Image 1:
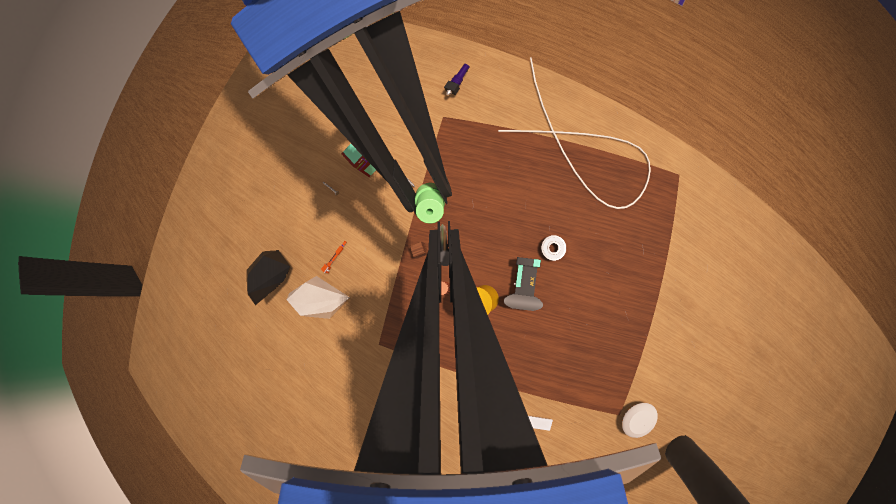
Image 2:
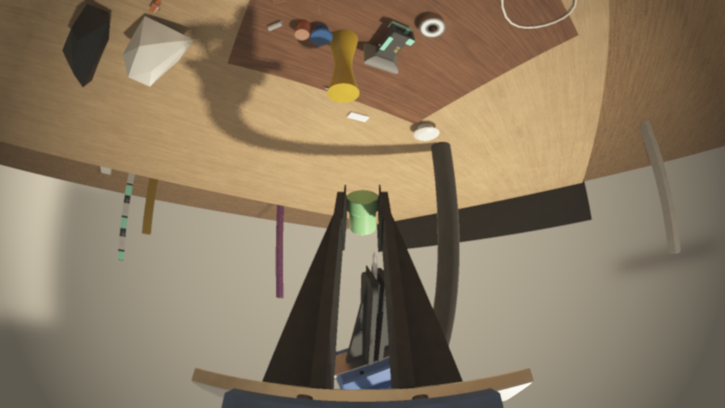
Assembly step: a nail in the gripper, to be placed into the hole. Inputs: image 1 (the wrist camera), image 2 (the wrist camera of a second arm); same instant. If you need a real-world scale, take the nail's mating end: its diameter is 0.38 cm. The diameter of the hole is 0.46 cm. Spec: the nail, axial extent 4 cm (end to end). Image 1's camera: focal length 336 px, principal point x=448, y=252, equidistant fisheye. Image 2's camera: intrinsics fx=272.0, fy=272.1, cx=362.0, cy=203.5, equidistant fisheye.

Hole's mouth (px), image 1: x=429, y=211
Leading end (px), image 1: x=442, y=224
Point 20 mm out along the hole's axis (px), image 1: x=429, y=227
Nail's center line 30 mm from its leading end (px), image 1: x=444, y=249
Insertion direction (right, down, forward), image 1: [-0.03, -0.56, 0.83]
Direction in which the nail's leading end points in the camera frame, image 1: [-0.05, -0.48, 0.87]
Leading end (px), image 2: x=374, y=251
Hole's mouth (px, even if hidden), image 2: x=362, y=228
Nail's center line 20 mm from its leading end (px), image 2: x=375, y=273
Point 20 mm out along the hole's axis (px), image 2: x=363, y=251
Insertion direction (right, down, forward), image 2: [-0.01, -0.89, -0.45]
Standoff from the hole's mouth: 20.9 mm
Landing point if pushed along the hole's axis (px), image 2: x=374, y=227
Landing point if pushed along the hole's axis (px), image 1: x=441, y=208
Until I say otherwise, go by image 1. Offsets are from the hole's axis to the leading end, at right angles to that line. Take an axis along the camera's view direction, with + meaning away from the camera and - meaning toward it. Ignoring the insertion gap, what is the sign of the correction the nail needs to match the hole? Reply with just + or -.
+
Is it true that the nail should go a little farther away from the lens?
Yes
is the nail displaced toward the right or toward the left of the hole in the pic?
toward the right
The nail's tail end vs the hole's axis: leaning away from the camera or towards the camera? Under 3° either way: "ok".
Towards
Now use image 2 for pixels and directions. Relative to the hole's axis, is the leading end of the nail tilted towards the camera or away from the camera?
Away
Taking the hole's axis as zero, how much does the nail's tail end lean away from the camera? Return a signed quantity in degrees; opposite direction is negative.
-4.3
